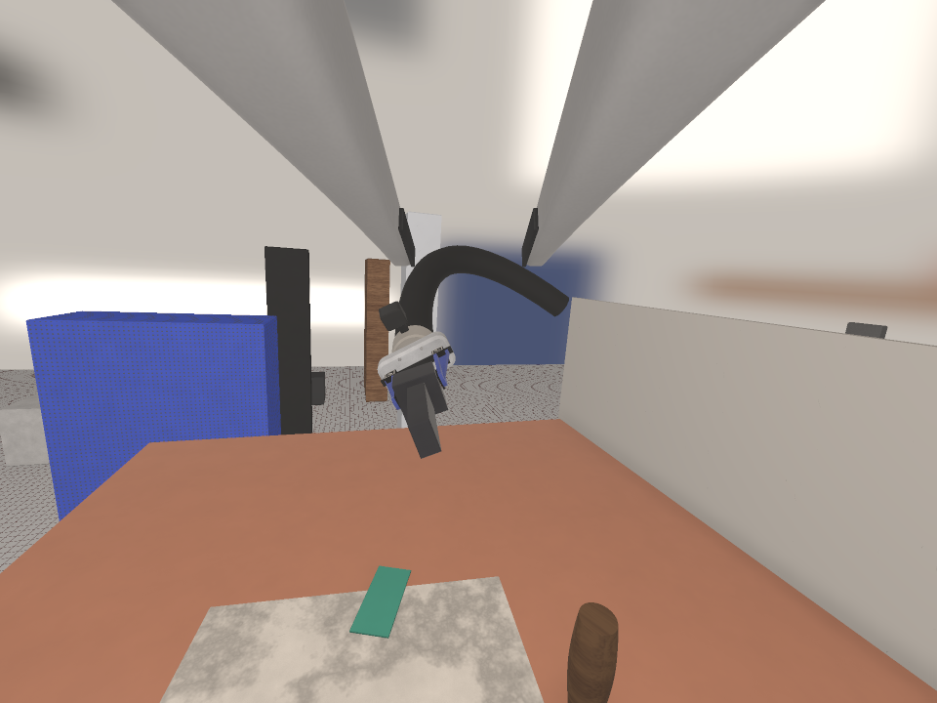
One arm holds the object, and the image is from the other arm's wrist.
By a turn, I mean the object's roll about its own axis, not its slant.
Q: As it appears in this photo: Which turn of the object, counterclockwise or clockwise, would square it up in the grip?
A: Counterclockwise

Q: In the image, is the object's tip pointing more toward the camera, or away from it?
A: Toward
